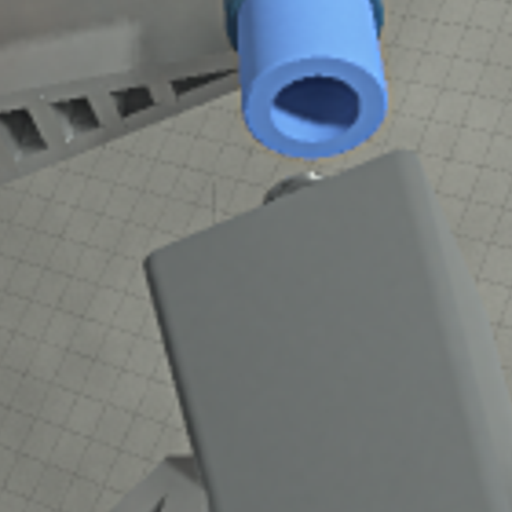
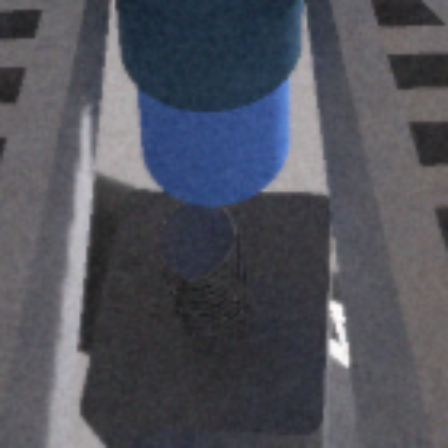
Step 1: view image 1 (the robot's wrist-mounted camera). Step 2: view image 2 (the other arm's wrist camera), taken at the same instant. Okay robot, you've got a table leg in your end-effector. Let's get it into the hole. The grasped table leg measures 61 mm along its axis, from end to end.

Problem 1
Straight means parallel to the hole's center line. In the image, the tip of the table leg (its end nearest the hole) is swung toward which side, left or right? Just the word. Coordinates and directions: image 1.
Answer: left
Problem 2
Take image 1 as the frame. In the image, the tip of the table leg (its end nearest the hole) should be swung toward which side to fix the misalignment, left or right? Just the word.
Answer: right
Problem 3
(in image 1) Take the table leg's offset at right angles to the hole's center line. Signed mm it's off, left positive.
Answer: 2.7 mm
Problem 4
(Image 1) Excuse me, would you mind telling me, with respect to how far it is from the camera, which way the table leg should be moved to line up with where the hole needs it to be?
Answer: Nearer the camera
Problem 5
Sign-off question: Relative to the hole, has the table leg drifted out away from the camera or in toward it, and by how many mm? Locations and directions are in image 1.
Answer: Out away from the camera, 3.1 mm
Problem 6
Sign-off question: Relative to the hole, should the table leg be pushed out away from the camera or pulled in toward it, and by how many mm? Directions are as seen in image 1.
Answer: In toward the camera, 3.1 mm
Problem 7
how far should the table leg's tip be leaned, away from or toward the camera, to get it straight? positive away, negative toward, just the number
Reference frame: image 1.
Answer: -7°
